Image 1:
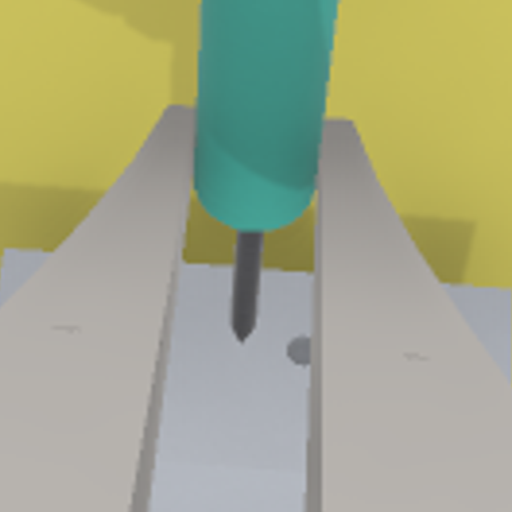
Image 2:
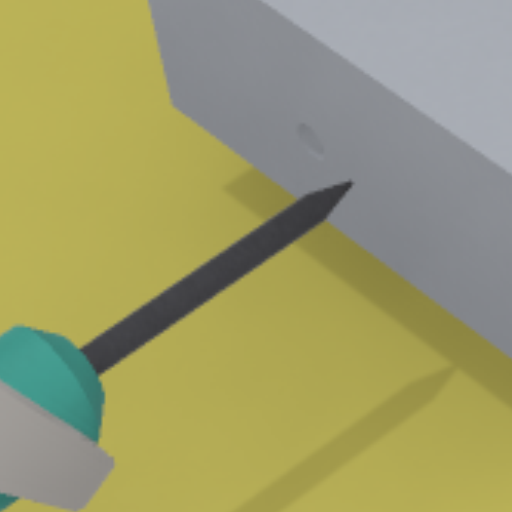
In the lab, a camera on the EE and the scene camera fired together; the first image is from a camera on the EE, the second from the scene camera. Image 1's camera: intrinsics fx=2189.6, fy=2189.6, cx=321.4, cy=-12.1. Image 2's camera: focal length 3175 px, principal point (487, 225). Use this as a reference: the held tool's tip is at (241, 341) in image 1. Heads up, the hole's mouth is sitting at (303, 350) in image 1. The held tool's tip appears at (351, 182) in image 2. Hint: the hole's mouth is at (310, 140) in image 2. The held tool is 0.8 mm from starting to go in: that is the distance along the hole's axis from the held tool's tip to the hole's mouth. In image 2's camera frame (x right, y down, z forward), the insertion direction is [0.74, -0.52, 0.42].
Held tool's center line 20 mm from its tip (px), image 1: (251, 217)
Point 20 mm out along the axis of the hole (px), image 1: (319, 228)
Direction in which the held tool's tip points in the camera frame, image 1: [-0.07, 0.61, 0.79]
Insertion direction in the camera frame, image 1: [-0.07, 0.61, 0.79]
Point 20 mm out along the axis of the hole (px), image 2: (83, 293)
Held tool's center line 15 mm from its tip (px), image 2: (181, 299)
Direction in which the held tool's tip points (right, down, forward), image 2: [0.74, -0.52, 0.42]
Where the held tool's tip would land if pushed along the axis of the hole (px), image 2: (360, 176)
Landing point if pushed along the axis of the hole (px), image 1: (241, 346)
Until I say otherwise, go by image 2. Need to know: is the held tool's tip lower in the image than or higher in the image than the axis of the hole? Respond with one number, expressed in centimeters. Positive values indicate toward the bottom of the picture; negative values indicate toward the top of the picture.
0.4
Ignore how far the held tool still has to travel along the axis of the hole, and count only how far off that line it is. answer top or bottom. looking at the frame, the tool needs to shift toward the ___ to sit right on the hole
top
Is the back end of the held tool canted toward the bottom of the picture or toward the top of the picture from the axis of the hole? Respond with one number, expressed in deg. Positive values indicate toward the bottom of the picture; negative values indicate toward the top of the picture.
0
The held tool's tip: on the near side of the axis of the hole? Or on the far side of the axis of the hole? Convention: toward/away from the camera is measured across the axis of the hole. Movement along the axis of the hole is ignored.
Near side
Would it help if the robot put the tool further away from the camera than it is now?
Yes
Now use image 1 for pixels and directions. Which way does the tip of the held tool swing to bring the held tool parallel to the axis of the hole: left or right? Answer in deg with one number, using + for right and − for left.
0
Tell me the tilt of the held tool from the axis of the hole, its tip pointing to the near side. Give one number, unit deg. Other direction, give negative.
0
